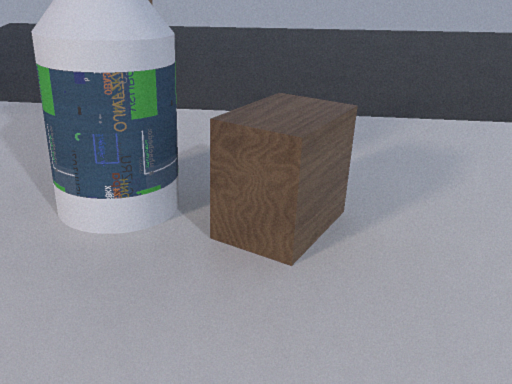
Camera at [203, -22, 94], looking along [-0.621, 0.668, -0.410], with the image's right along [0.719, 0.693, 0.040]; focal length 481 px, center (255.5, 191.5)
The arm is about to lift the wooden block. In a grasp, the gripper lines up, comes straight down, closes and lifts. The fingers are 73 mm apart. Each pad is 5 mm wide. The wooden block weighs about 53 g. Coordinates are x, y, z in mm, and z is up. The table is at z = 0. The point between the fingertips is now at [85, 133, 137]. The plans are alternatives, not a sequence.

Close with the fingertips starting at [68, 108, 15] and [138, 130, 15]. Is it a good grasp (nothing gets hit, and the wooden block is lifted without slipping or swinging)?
Yes

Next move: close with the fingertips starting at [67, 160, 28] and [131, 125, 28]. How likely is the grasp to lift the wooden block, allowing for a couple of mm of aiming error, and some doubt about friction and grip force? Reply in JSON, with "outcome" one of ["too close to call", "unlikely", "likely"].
{"outcome": "unlikely"}

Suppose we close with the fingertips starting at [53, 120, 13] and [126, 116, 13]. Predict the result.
It's held firmly, and lifts cleanly.

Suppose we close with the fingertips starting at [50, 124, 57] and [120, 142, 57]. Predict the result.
The fingers miss it, and close on air.
